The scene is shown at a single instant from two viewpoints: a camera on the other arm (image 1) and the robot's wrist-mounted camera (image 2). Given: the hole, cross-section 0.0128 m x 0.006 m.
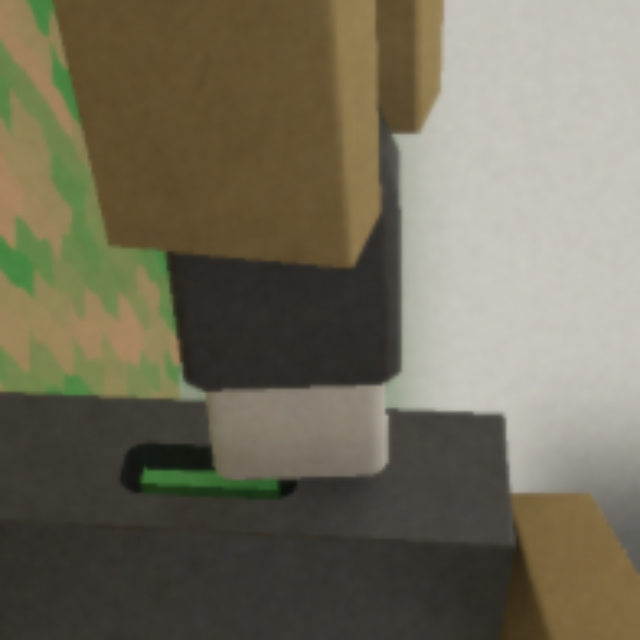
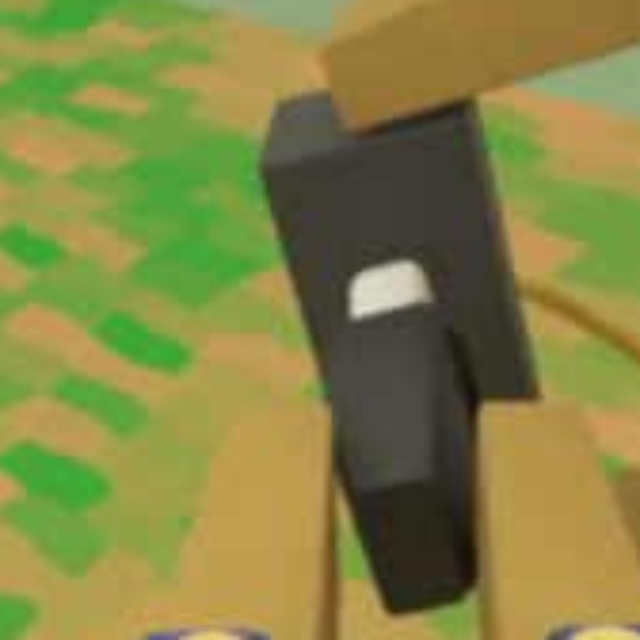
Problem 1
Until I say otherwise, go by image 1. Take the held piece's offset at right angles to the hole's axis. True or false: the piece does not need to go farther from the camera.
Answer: True
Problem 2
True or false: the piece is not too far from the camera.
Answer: False
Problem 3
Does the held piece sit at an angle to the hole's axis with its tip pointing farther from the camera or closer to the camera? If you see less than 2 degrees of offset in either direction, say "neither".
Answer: neither
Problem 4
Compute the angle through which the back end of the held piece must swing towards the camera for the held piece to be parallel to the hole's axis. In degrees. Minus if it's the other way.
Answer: -1
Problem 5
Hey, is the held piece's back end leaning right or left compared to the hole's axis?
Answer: Left
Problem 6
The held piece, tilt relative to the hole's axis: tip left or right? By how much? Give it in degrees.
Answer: Right, 5 degrees
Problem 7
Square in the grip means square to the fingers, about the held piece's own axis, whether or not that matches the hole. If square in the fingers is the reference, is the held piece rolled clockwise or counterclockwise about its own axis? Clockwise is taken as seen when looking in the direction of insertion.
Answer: Counterclockwise
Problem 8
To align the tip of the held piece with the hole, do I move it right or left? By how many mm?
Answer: Left, 6.6 mm
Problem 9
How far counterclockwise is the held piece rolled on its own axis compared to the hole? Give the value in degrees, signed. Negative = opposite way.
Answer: 1
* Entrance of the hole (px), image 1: (209, 470)
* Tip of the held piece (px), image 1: (300, 455)
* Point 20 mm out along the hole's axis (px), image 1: (201, 216)
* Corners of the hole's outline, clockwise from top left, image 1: (128, 441), (300, 449), (295, 501), (115, 492)
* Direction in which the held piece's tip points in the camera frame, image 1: [0.09, 0.70, 0.71]
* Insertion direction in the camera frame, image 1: [0.01, 0.71, 0.71]
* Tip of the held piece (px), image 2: (405, 337)
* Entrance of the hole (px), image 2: (442, 404)
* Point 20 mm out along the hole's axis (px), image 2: (438, 537)
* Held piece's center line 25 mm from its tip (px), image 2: (407, 525)
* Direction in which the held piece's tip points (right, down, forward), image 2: [0.00, -0.62, 0.78]
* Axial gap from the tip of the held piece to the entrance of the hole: 0.6 mm
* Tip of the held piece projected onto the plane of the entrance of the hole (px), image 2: (405, 333)
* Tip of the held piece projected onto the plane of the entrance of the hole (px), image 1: (300, 463)
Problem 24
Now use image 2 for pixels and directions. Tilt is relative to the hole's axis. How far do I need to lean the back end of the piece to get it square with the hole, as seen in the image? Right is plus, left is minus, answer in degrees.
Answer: -2°
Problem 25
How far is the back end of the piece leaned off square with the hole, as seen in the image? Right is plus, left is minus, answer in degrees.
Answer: 2°
